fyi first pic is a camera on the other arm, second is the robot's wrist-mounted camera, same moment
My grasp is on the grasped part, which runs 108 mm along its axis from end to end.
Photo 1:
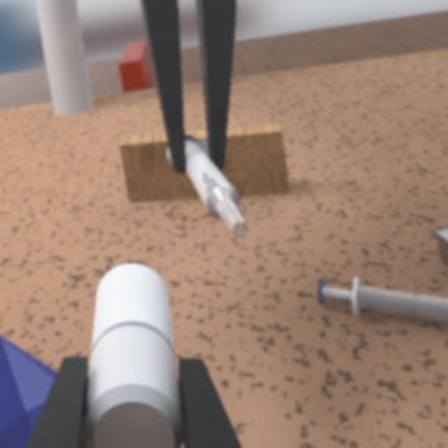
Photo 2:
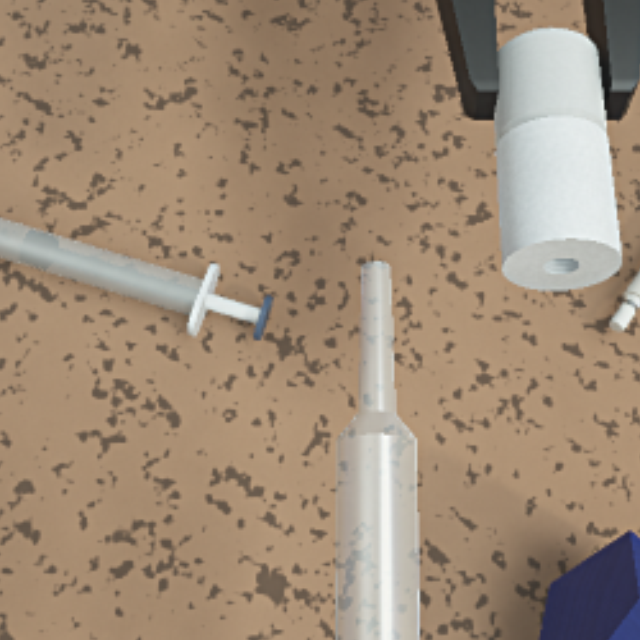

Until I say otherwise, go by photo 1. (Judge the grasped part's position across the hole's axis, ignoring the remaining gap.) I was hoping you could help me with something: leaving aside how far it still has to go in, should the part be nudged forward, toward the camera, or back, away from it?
back

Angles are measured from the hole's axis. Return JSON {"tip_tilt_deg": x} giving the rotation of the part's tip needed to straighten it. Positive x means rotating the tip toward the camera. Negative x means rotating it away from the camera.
{"tip_tilt_deg": -9}

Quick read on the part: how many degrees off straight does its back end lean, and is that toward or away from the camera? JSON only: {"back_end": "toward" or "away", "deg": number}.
{"back_end": "away", "deg": 9}

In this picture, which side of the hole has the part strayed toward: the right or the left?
It has strayed toward the right.

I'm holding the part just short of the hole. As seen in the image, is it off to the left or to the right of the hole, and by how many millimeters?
To the right, 27.1 mm

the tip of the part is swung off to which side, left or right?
right

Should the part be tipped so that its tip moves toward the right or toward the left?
Its tip should move toward the left.
